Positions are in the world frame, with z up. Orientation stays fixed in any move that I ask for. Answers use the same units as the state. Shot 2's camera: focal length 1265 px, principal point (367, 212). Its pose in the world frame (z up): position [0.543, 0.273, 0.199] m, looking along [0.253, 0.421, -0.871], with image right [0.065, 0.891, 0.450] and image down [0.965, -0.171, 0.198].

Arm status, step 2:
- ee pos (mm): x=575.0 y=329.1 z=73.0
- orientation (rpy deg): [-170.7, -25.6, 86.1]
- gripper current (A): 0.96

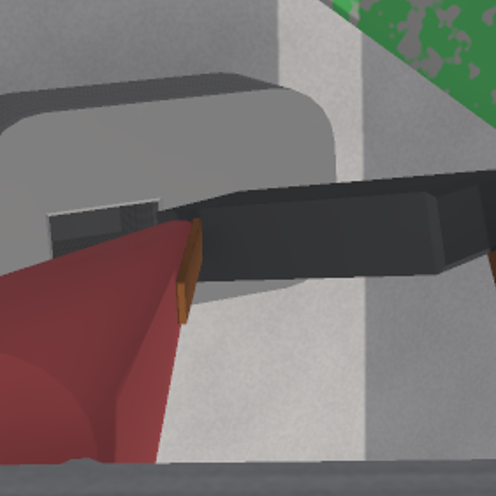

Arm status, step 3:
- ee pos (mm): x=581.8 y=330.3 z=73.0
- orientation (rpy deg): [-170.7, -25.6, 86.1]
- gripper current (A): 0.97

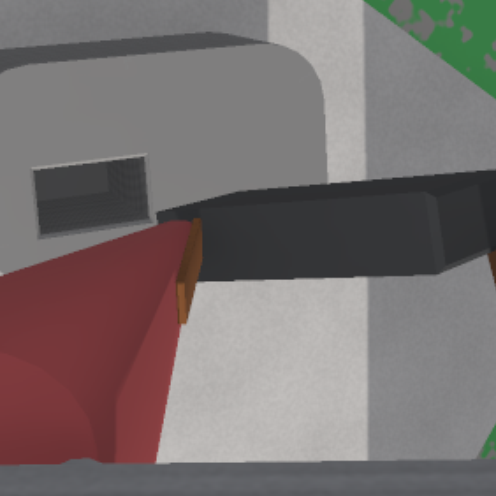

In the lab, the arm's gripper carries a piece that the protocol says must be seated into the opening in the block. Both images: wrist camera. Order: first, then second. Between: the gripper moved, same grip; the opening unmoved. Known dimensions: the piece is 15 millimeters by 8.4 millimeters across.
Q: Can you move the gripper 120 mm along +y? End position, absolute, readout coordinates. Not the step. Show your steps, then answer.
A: Now at x=581.8 y=330.3 z=73.0
Move by x=0.0 y=120.0 z=0.0
x: 581.8 + 0.0 = 581.8
y: 330.3 + 120.0 = 450.3
z: 73.0 + 0.0 = 73.0
So: x=581.8 y=450.3 z=73.0
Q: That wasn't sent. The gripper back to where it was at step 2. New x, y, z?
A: x=575.0 y=329.1 z=73.0
